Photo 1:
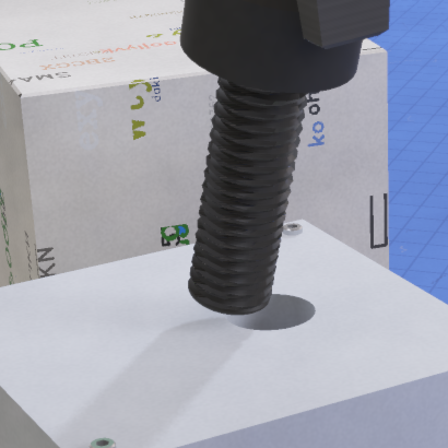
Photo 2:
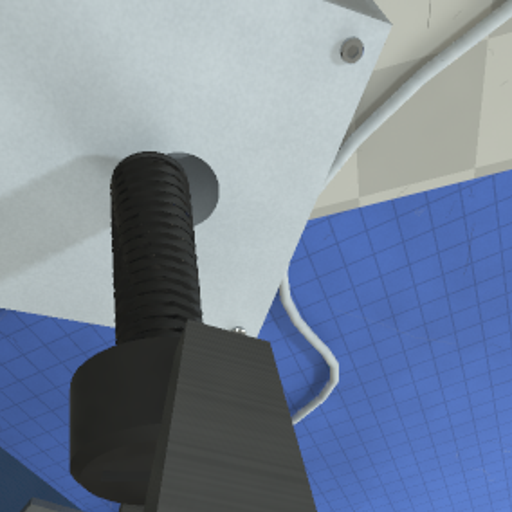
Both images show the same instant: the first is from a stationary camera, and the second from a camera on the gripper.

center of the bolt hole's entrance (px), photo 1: (269, 311)
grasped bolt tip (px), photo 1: (228, 293)
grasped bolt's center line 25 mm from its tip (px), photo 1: (248, 174)
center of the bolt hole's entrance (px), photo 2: (179, 192)
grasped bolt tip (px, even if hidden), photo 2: (149, 182)
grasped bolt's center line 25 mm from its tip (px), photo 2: (156, 279)
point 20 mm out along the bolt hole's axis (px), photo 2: (182, 245)
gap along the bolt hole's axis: 4 mm
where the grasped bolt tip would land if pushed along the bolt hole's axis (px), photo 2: (149, 172)
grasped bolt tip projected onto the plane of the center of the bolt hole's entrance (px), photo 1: (230, 315)

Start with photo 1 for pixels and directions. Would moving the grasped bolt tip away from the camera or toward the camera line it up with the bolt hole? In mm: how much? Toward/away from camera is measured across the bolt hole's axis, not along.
away, 1 mm

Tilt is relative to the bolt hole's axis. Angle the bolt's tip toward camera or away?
toward

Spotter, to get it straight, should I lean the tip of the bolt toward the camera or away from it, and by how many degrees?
Toward the camera, 9°

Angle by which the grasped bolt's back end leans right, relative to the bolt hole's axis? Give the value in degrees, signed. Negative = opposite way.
11

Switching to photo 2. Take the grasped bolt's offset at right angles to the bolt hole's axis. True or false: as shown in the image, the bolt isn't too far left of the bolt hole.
False

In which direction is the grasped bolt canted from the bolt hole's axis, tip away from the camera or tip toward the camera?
toward

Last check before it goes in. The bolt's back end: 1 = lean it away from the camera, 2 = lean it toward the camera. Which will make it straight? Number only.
2
